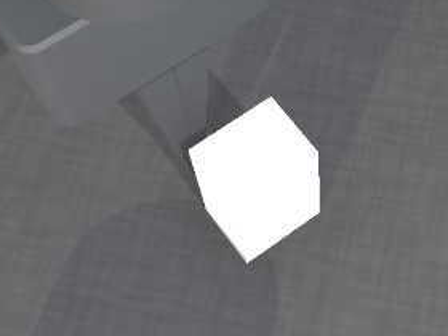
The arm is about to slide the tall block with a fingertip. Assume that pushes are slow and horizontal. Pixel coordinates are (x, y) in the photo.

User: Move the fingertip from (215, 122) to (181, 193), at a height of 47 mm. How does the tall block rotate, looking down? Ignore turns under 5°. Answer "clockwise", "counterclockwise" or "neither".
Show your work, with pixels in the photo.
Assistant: In the photo, it goes mostly down.
The center of mass is at (258, 183). Projected to the push's height, it's at (255, 167).
The push's line passes left of the center of mass.
Pushing down, left of the center of mass, turns it counterclockwise.
Answer: counterclockwise
